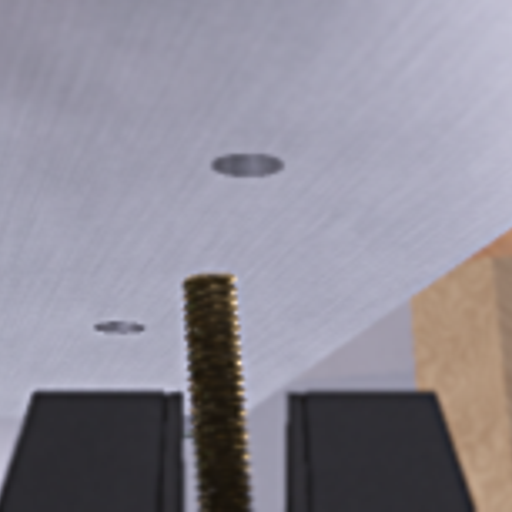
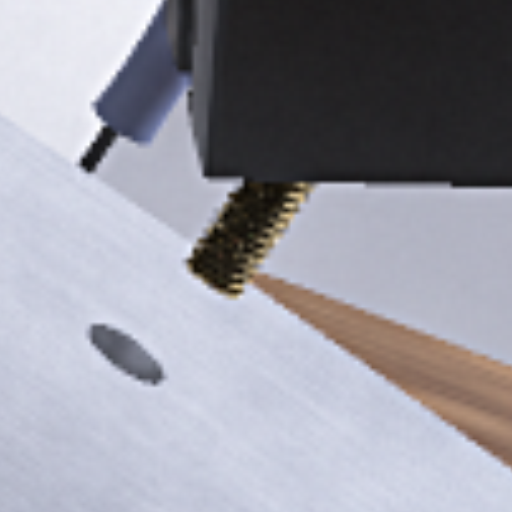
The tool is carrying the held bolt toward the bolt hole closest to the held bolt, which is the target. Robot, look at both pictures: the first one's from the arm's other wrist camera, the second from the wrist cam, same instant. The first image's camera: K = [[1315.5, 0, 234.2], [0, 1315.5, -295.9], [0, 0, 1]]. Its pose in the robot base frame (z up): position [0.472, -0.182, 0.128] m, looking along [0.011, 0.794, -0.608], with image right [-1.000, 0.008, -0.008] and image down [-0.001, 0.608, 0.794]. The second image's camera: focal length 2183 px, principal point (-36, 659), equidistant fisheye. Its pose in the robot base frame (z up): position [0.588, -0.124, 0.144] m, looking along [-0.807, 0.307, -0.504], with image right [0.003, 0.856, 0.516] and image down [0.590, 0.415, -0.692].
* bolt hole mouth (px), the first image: (247, 165)
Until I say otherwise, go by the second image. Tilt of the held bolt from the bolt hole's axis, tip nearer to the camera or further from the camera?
nearer
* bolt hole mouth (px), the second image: (126, 353)
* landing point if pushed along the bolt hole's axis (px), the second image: (137, 380)
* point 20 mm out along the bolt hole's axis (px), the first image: (247, 477)
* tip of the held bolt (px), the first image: (208, 279)
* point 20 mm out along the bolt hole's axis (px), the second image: (317, 92)
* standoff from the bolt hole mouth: 7.8 mm
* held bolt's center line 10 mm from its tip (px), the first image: (220, 439)
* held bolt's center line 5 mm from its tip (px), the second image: (259, 210)
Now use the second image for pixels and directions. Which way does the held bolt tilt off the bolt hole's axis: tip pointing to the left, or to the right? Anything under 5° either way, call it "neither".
neither
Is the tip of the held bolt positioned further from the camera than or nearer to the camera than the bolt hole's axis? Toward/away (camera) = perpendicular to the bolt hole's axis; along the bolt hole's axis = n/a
nearer
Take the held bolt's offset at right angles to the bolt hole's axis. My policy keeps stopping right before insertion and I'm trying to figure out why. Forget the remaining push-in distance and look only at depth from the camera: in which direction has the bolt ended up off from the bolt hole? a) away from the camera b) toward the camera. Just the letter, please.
b
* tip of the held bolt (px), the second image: (211, 280)
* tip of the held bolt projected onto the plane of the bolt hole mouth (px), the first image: (210, 168)
